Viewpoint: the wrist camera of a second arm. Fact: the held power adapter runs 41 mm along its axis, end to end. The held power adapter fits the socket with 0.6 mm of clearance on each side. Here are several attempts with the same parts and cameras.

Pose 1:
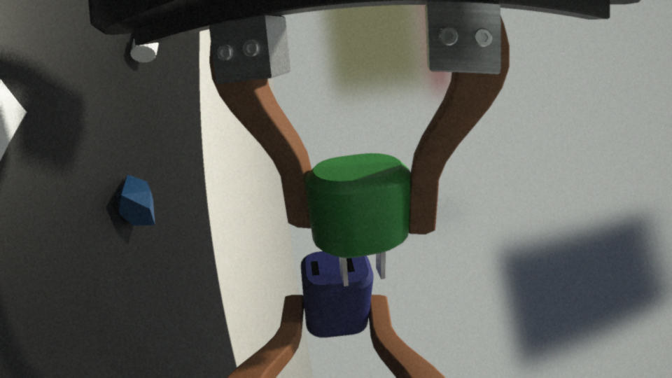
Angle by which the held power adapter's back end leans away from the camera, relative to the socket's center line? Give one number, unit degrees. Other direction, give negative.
5
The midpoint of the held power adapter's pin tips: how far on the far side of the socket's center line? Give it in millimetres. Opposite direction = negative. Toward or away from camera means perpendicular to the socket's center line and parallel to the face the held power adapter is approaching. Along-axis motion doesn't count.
-7.6

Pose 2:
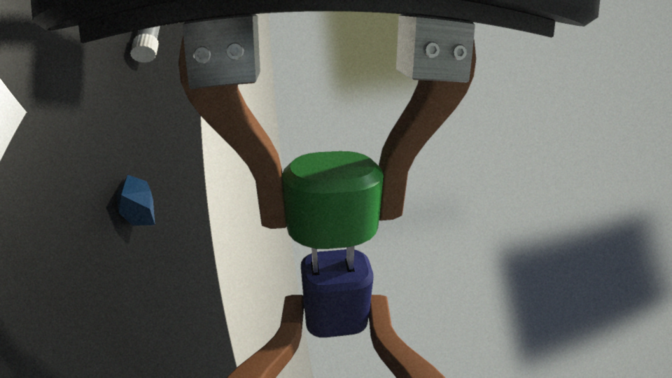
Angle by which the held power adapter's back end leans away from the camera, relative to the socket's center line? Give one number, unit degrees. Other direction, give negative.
0
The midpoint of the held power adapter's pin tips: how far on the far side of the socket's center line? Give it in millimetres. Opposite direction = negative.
0.0

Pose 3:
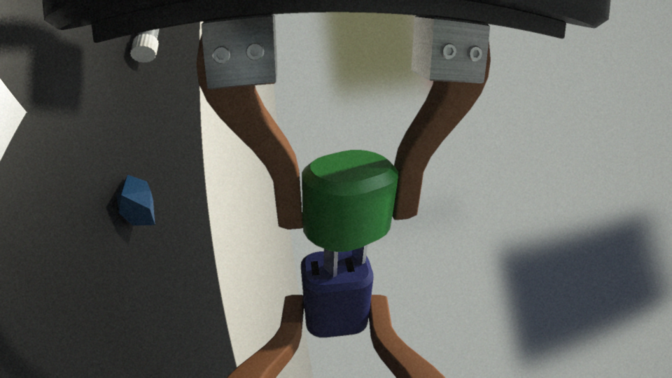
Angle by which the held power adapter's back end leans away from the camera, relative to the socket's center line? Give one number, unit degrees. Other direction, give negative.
0
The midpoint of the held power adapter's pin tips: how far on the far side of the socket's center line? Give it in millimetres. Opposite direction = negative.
0.2

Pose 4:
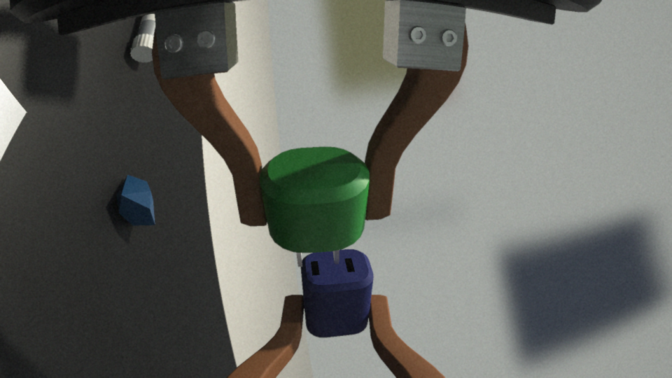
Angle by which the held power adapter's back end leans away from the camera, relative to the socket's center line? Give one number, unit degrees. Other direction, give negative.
-10
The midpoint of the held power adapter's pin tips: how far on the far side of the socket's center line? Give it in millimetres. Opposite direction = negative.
-0.7

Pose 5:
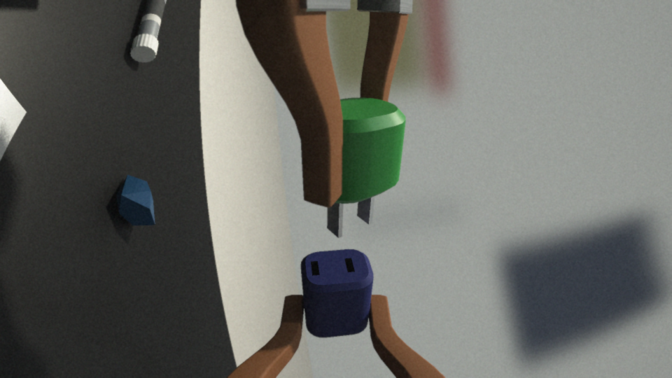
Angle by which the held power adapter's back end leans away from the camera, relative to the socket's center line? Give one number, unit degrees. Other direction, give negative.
0
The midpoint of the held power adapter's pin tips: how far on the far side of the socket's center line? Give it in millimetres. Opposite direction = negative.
1.2

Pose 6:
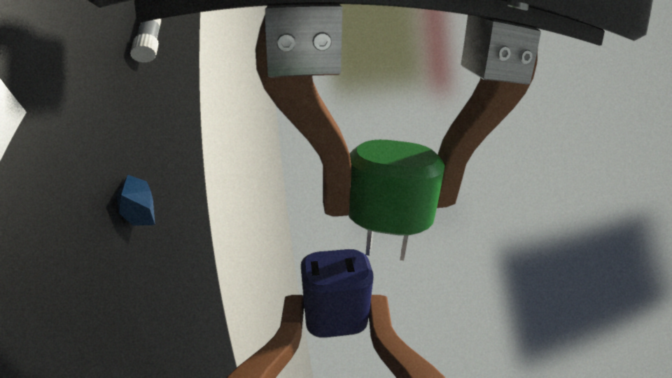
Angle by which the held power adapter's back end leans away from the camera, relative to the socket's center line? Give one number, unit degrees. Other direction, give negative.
0
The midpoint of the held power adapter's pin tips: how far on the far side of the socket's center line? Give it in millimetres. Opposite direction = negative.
6.0

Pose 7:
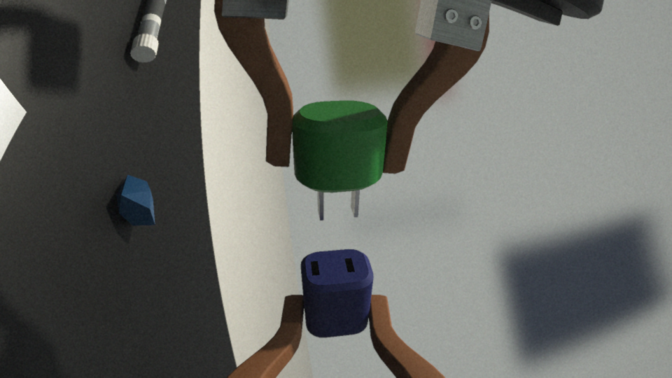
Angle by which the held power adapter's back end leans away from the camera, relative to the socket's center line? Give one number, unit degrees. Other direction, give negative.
-3
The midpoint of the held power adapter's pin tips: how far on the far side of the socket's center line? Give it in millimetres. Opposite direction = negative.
13.9

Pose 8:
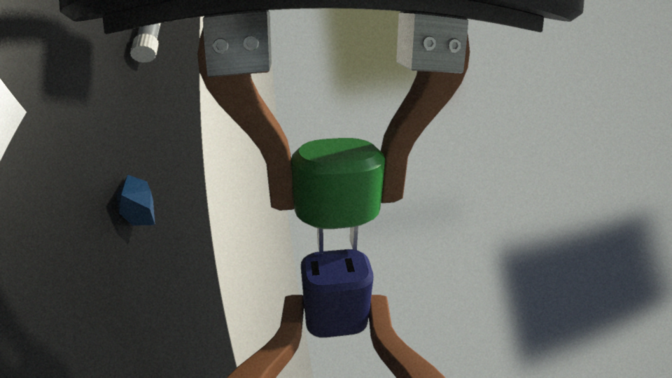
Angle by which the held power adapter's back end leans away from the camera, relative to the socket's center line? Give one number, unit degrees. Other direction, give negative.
0
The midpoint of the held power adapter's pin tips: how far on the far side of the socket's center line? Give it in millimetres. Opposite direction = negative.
9.1
